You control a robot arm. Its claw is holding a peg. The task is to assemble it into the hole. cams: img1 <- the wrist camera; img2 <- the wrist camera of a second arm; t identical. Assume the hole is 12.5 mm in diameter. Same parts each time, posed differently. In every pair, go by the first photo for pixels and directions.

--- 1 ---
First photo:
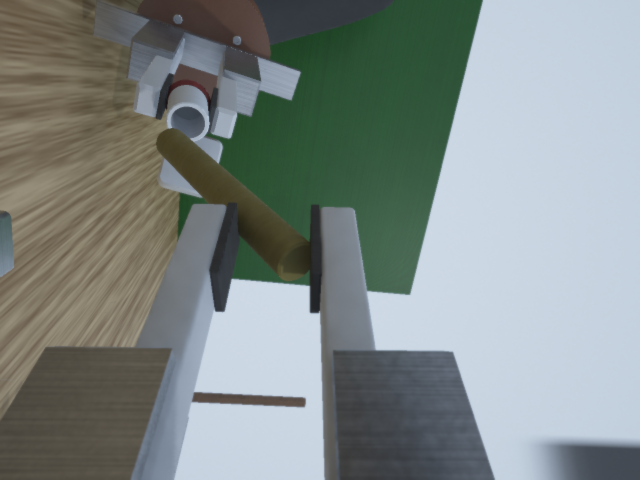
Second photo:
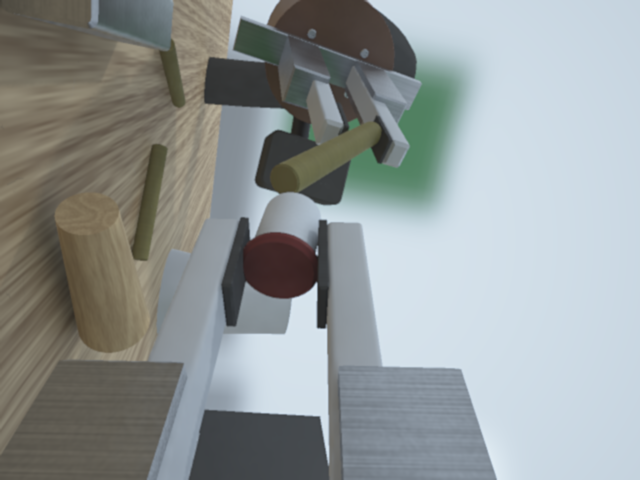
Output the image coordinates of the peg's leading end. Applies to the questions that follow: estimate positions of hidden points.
(170, 142)
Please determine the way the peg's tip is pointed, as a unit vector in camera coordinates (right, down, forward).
[-0.59, -0.49, 0.64]

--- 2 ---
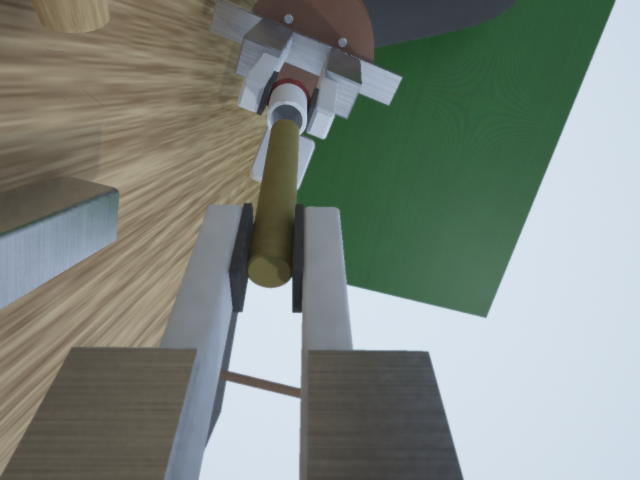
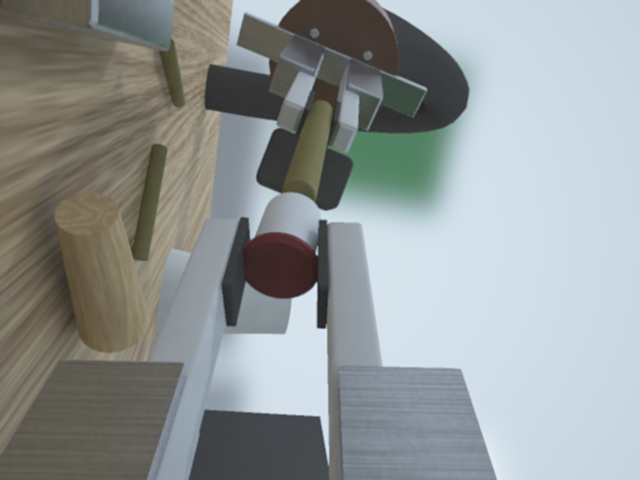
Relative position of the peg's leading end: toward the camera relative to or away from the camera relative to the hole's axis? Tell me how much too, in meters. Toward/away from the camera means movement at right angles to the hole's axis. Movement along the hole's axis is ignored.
0.000 m
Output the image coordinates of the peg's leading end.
(285, 132)
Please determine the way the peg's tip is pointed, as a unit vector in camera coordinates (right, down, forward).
[-0.02, -0.59, 0.81]

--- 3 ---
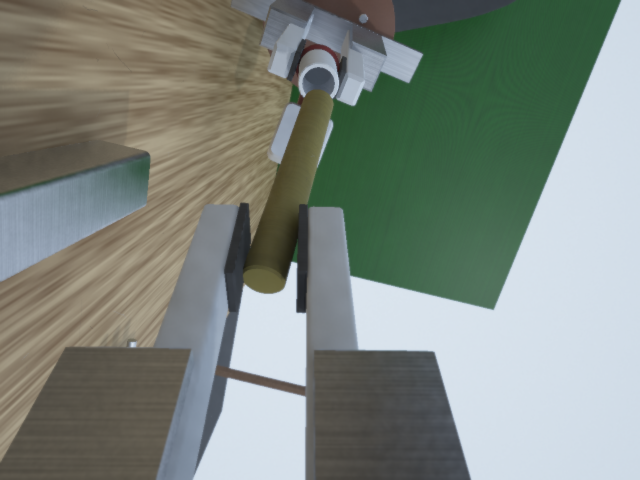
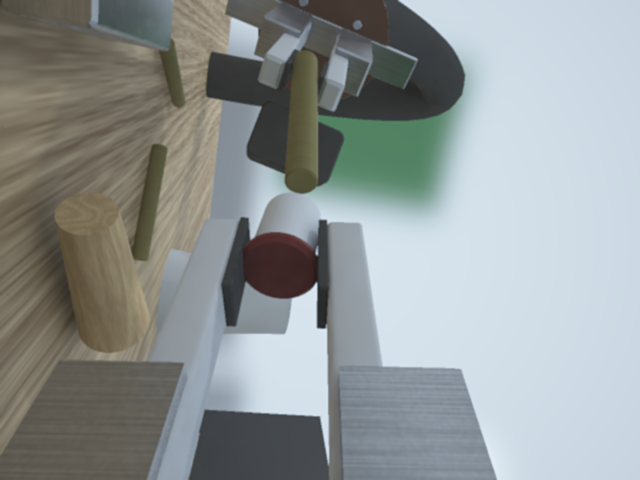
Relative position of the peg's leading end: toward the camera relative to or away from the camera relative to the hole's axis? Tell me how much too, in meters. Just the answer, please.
0.000 m
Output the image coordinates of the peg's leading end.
(318, 102)
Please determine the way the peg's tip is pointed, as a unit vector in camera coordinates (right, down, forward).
[0.16, -0.73, 0.67]

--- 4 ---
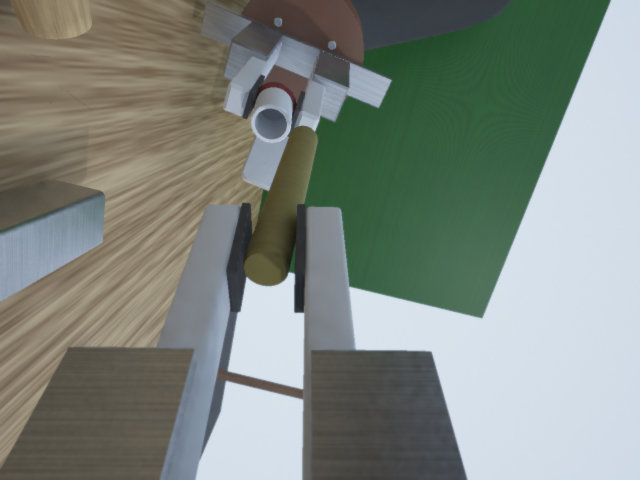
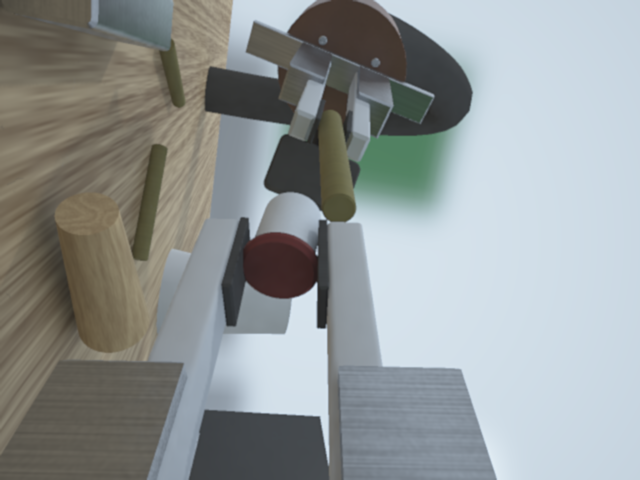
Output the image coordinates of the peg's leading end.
(303, 138)
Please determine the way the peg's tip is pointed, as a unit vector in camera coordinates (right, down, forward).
[0.08, -0.56, 0.83]
